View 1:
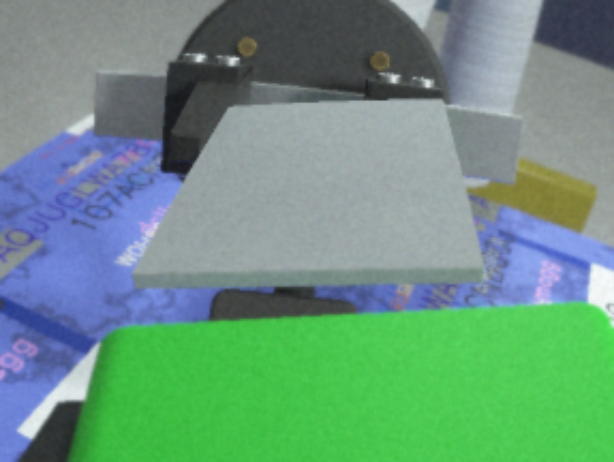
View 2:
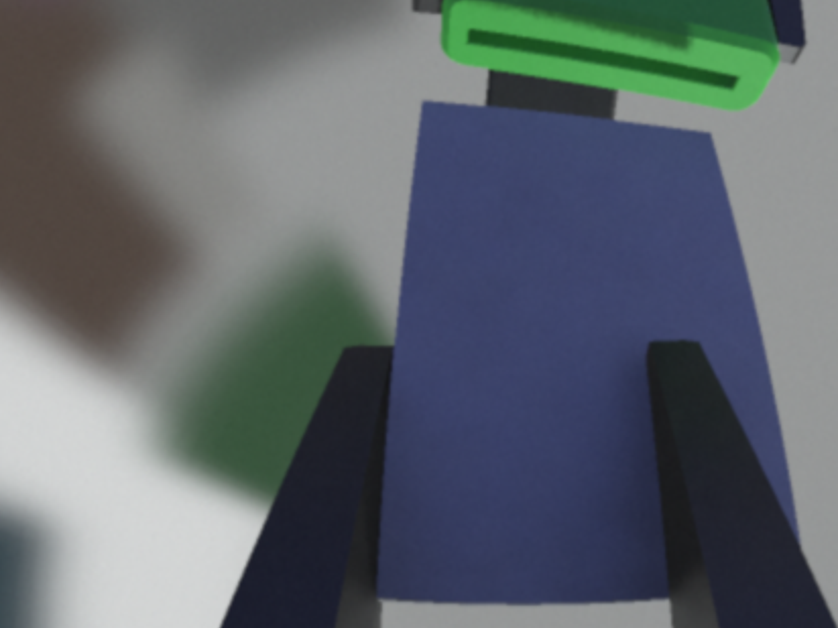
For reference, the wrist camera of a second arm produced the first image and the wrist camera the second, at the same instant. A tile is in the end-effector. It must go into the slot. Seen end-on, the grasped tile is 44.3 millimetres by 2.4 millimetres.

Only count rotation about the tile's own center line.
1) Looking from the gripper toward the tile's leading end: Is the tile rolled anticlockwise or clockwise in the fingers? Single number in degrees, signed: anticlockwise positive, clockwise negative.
-9
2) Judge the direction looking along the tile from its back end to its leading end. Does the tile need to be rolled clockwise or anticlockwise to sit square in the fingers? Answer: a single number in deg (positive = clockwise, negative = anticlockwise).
-9
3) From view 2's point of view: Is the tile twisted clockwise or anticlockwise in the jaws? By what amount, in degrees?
9° clockwise
